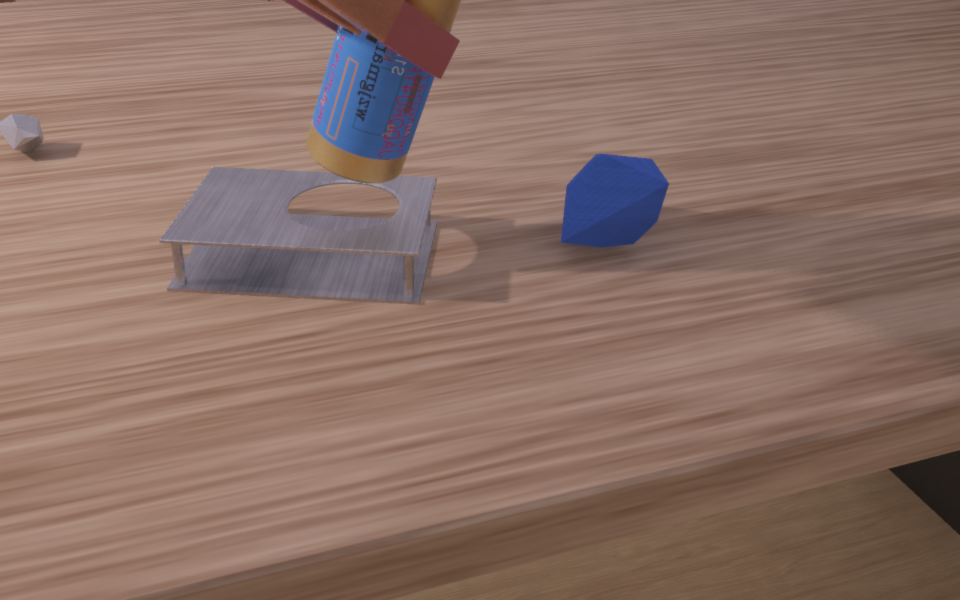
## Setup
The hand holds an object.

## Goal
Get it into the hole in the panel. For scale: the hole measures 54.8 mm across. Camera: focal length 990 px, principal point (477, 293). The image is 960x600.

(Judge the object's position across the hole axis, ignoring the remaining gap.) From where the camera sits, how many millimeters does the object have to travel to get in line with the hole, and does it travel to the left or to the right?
5.7 mm, to the left
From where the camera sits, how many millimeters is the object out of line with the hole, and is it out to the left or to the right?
5.7 mm, to the right
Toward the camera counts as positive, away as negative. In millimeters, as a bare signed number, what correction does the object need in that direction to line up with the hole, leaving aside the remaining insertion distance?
-2.8
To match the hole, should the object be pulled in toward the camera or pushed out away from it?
Pushed out
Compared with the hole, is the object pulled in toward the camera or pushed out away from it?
Pulled in
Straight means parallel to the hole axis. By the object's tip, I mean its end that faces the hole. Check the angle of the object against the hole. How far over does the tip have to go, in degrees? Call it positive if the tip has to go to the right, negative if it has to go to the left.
+17.5°
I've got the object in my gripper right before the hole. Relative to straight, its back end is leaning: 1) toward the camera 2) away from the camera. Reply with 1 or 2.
1
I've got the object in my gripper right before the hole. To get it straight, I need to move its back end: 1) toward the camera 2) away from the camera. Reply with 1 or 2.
2
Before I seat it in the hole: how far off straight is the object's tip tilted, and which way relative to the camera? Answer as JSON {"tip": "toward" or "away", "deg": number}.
{"tip": "away", "deg": 6.6}
